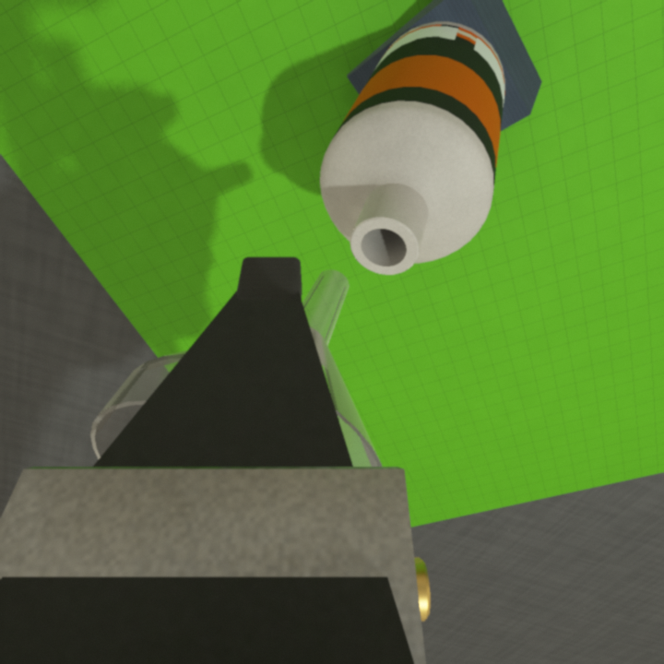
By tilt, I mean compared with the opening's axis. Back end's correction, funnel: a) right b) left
a

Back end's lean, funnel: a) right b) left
b

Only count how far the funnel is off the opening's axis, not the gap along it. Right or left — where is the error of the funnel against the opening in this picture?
Left

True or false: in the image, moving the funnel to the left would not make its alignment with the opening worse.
False

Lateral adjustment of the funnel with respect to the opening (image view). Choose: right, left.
Right

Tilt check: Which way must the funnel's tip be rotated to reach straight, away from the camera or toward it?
The tip must be rotated 3° toward the camera.

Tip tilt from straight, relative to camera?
3° away from the camera.

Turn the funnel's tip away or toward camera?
toward

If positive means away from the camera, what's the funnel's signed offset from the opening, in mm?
+9.2 mm

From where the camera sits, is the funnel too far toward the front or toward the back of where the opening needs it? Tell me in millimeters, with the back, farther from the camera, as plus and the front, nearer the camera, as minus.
+9.2 mm
